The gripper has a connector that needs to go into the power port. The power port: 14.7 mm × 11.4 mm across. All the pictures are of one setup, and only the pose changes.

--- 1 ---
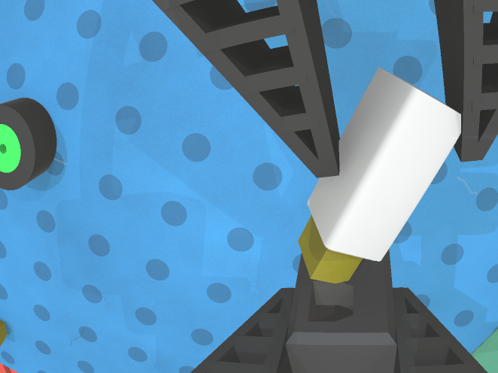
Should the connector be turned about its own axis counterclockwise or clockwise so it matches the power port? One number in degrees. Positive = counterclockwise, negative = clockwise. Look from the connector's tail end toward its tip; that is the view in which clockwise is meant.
-18
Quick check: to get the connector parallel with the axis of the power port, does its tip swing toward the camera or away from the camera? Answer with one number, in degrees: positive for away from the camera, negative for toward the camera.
+6
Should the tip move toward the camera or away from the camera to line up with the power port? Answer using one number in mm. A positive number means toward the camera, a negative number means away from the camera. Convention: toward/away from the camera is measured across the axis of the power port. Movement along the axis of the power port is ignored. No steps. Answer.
+2
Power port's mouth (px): (331, 300)
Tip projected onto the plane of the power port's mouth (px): (326, 295)
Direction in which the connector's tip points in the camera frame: [-0.44, 0.80, 0.41]

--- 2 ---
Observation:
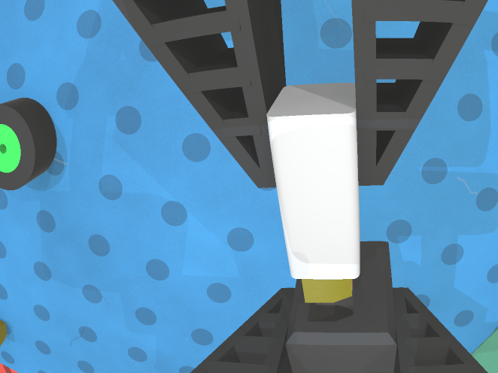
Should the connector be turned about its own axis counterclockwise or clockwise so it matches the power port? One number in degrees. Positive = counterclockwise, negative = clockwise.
0
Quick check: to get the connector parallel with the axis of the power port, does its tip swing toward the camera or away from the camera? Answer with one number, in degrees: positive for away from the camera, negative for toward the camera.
0
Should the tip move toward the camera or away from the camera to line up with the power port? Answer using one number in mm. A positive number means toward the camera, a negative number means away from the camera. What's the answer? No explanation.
0
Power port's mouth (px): (331, 300)
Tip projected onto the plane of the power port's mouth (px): (331, 300)
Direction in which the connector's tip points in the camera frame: [0.06, 0.81, 0.58]

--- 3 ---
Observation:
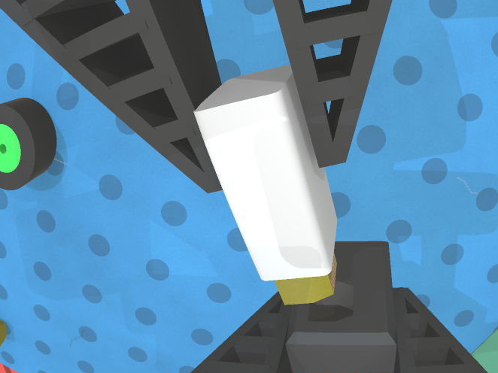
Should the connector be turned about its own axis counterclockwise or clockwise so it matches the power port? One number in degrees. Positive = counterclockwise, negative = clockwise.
+1
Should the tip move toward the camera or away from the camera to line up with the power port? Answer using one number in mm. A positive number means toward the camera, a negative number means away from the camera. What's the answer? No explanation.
-4
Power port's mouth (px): (331, 300)
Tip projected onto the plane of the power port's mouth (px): (316, 314)
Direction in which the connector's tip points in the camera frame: [0.20, 0.80, 0.57]

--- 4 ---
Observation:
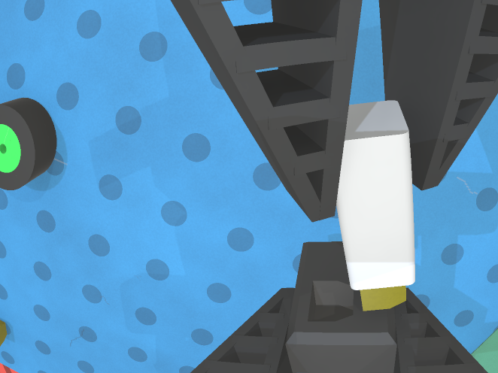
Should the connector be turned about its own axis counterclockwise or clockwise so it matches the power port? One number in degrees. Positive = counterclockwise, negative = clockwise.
-1
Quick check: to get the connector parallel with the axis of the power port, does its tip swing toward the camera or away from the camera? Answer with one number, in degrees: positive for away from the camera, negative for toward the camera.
0
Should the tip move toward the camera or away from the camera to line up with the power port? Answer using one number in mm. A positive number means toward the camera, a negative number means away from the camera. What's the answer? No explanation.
+2
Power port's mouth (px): (331, 300)
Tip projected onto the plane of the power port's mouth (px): (383, 293)
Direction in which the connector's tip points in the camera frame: [0.15, 0.81, 0.57]

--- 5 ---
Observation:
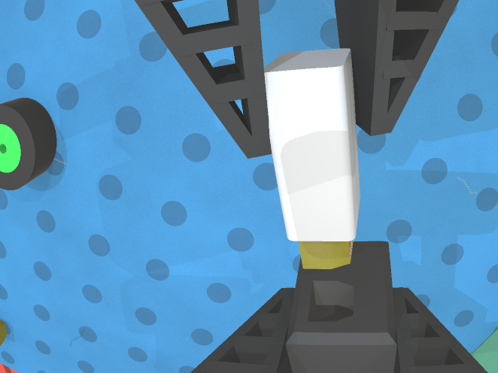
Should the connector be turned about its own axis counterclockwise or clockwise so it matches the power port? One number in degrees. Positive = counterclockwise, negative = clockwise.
+4
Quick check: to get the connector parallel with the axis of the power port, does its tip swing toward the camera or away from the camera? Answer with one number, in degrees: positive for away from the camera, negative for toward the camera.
+1
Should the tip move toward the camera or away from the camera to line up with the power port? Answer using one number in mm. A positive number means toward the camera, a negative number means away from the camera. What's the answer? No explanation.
+5
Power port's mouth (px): (331, 300)
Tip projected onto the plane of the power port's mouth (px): (332, 287)
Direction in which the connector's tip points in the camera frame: [0.08, 0.82, 0.57]

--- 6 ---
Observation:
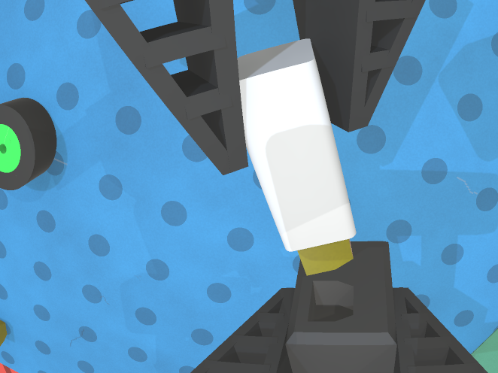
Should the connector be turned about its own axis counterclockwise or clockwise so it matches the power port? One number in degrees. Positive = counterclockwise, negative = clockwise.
-8
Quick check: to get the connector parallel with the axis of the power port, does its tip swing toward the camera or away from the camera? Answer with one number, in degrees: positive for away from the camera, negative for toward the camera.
-3
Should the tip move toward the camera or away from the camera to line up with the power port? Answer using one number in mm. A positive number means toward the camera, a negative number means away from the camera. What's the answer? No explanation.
+2
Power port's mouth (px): (331, 300)
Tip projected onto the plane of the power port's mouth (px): (331, 295)
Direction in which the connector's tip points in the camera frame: [0.21, 0.76, 0.62]

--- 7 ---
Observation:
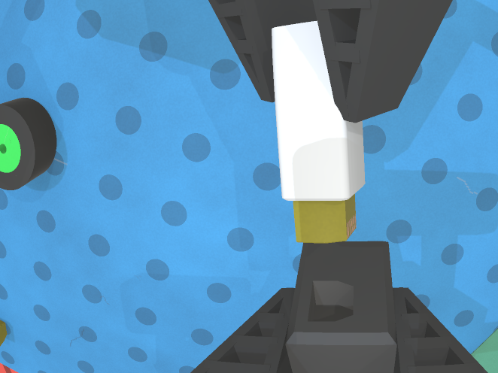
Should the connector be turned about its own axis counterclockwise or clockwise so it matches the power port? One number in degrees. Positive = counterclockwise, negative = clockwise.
+11
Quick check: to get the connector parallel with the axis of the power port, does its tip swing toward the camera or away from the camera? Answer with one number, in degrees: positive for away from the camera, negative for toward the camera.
+21
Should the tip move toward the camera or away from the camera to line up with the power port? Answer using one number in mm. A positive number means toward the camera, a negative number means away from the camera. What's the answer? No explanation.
+3
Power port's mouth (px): (331, 300)
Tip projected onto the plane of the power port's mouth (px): (333, 291)
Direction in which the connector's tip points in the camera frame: [0.05, 0.97, 0.25]

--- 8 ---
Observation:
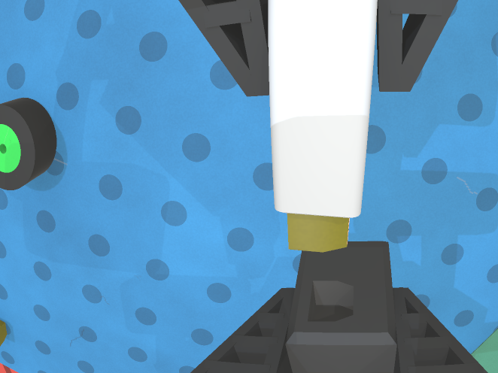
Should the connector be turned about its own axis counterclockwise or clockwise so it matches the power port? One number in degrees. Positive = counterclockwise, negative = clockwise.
+2
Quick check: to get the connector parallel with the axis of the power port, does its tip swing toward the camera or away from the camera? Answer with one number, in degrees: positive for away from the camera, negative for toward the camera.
-1
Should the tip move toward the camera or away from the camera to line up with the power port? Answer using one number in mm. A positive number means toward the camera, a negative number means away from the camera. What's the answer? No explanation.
-6
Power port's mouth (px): (331, 300)
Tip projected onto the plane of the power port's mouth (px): (329, 316)
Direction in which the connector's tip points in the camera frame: [-0.04, 0.81, 0.58]
